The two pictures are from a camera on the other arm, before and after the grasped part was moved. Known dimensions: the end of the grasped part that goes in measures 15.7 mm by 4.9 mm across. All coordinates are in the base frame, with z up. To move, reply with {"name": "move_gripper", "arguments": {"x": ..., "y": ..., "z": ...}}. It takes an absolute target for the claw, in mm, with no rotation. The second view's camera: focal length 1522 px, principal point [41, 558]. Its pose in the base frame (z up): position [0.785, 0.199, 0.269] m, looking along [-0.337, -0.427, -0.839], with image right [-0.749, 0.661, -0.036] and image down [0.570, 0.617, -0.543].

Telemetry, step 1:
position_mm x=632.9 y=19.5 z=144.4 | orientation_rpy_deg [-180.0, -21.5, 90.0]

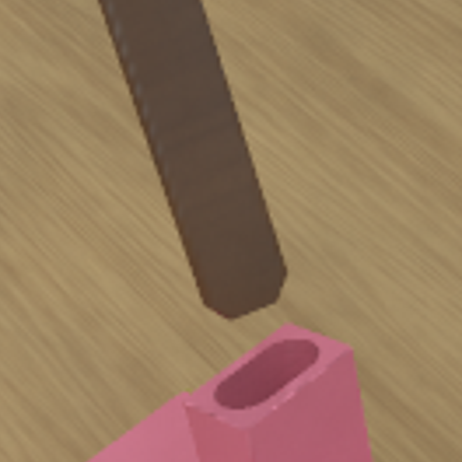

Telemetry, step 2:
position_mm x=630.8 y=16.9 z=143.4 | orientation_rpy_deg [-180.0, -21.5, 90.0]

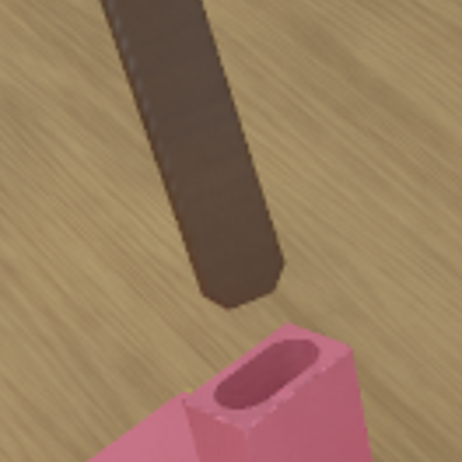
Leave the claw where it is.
{"name": "move_gripper", "arguments": {"x": 630.8, "y": 16.9, "z": 143.4}}
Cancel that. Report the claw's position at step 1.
x=632.9 y=19.5 z=144.4
